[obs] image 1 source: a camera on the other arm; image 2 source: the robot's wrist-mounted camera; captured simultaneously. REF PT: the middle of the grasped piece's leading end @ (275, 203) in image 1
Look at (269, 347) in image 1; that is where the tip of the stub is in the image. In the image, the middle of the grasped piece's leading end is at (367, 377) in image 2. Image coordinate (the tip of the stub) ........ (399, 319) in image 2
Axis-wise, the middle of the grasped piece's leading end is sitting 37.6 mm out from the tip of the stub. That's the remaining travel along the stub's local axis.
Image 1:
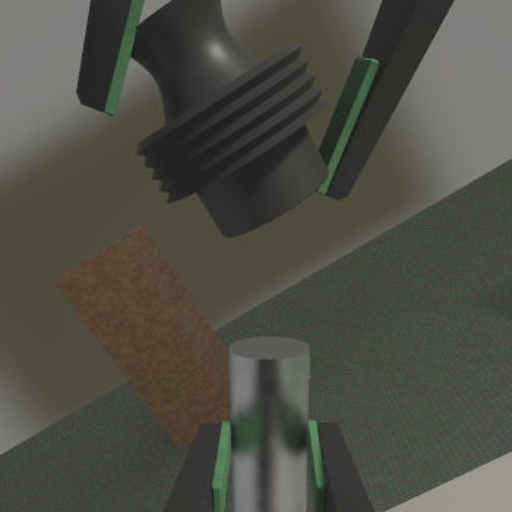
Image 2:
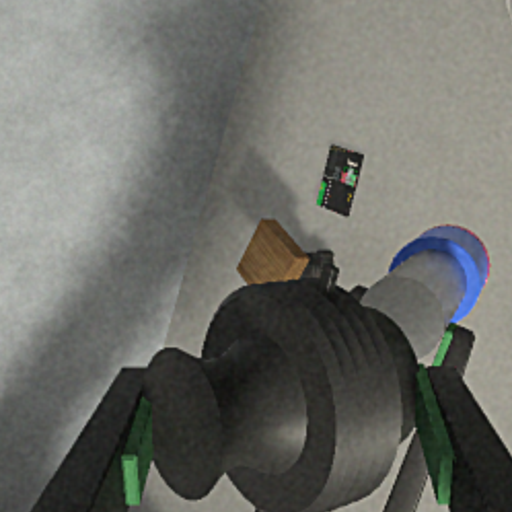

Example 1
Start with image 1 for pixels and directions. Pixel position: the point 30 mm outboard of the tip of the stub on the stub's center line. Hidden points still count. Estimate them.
(269, 234)
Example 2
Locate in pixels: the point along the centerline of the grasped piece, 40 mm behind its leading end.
(182, 40)
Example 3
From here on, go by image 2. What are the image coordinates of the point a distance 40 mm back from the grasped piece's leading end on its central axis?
(205, 416)
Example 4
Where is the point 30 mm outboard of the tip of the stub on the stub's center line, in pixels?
(375, 347)
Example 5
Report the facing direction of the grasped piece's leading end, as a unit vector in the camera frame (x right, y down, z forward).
[0.77, -0.06, 0.64]
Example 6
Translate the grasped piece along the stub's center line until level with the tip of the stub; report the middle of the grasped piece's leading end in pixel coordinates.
(399, 336)
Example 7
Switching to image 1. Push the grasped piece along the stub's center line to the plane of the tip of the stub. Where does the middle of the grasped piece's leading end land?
(274, 351)
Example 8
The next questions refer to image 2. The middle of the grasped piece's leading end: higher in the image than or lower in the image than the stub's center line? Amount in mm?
lower, 4 mm
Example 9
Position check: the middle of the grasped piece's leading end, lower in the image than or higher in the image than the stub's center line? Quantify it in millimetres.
lower, 4 mm
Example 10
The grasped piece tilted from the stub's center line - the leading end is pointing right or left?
right
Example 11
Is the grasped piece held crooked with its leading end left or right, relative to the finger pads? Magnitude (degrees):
right, 50°
